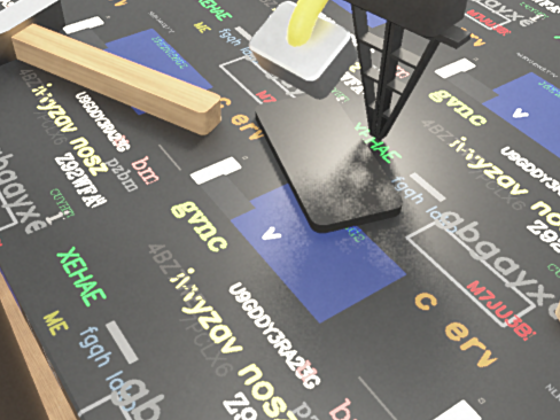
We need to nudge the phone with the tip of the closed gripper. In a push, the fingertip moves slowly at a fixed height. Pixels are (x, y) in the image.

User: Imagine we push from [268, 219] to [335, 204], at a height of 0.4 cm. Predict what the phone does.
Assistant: It slides, and turns counterclockwise by about 15° (seen from above).
